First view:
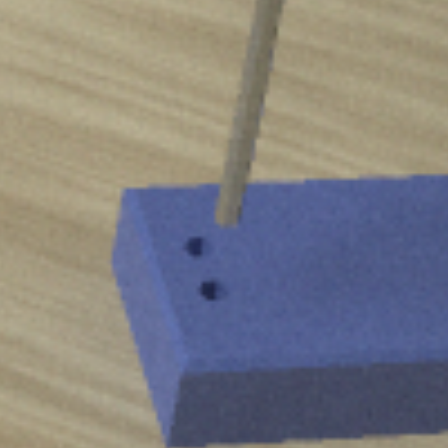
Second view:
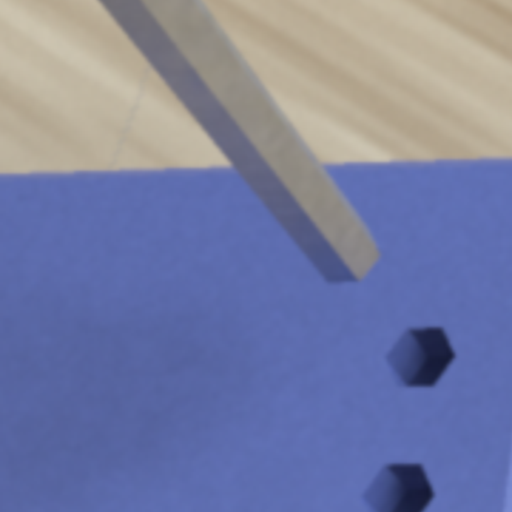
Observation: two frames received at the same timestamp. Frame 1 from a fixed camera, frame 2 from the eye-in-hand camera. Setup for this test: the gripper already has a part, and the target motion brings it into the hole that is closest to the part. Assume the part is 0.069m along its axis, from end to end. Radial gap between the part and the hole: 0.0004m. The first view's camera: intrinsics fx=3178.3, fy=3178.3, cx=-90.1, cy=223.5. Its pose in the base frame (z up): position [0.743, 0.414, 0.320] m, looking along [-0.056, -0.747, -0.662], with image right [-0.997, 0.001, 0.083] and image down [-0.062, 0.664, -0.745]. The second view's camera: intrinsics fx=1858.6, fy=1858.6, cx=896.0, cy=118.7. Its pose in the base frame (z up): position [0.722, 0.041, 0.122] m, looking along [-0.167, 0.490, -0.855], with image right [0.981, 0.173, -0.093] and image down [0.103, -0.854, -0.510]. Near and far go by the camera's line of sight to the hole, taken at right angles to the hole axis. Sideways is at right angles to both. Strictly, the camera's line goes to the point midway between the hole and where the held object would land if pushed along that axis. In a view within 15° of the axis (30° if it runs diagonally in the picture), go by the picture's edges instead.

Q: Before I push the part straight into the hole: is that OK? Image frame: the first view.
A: Yes. It's lined up and straight, so guide it straight in.
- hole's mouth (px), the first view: [213, 290]
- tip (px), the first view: [226, 220]
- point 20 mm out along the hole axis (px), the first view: [234, 185]
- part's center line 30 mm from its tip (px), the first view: [259, 53]
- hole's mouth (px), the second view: [420, 357]
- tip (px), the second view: [349, 258]
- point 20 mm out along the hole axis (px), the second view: [305, 210]
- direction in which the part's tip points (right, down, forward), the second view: [0.09, 0.51, 0.86]
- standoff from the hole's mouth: 13.7 mm
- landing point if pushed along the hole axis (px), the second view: [423, 353]
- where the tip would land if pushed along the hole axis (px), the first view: [212, 291]
